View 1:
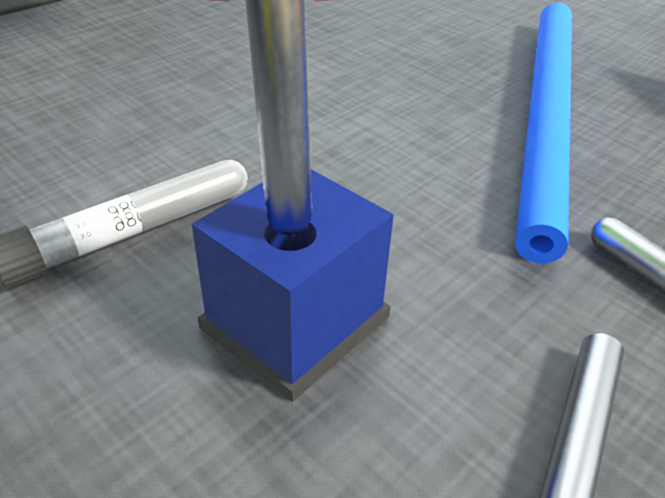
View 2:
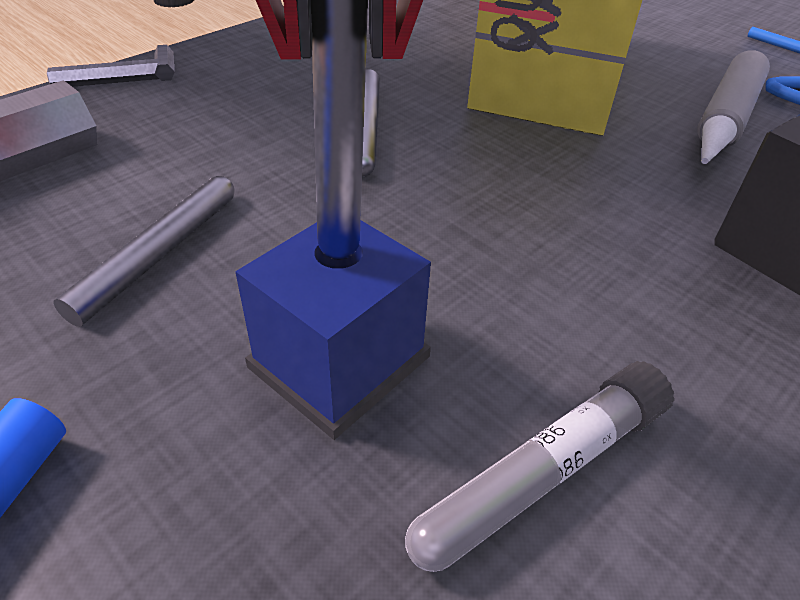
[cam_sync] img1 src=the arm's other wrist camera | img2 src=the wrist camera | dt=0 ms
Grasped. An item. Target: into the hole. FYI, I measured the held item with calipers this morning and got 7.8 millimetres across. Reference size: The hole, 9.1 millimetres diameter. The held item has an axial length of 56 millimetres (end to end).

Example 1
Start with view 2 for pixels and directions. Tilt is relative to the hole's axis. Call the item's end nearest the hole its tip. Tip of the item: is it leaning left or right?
Left.

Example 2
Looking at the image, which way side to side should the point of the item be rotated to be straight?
Right

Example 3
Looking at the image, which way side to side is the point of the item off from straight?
Left

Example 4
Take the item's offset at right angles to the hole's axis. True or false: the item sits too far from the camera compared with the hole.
False

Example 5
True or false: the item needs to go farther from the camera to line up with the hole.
True
